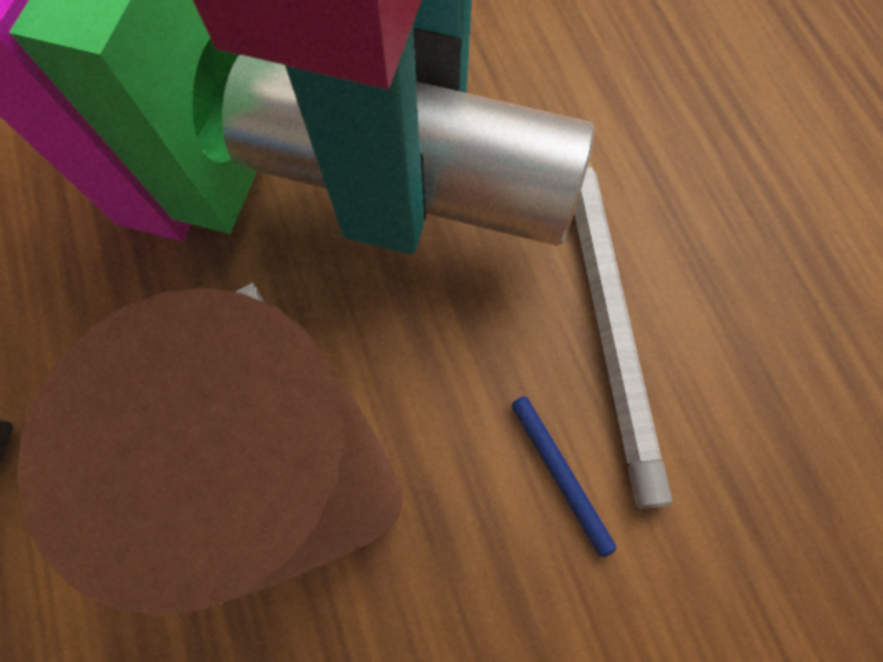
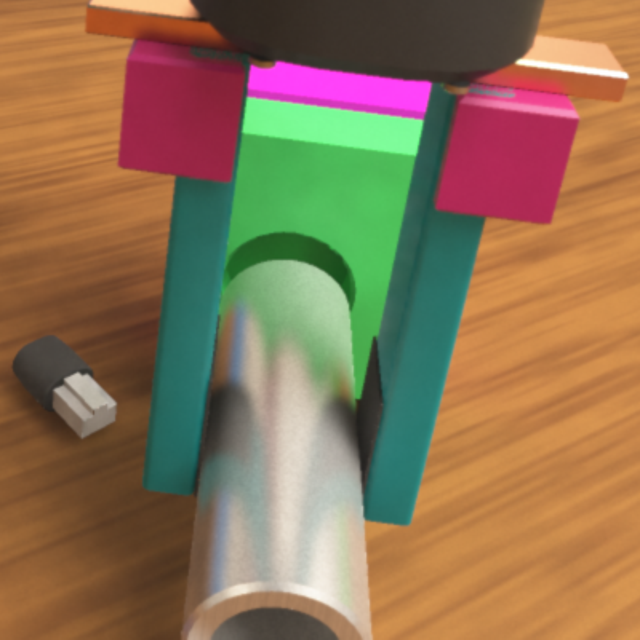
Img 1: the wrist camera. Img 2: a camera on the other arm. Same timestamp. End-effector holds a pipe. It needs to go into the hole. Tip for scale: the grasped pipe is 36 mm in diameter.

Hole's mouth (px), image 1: [227, 97]
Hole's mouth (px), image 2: [286, 290]
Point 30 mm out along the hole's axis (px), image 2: [284, 362]
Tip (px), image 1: [252, 108]
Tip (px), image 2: [284, 314]
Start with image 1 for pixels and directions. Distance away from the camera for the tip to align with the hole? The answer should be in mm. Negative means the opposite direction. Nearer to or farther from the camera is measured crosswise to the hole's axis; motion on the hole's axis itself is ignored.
-2.4
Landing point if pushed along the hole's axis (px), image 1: [231, 103]
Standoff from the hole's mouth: 6.9 mm
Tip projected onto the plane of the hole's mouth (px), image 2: [284, 298]
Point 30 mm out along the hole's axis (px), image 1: [322, 119]
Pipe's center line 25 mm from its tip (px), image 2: [282, 376]
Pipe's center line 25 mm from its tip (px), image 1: [329, 127]
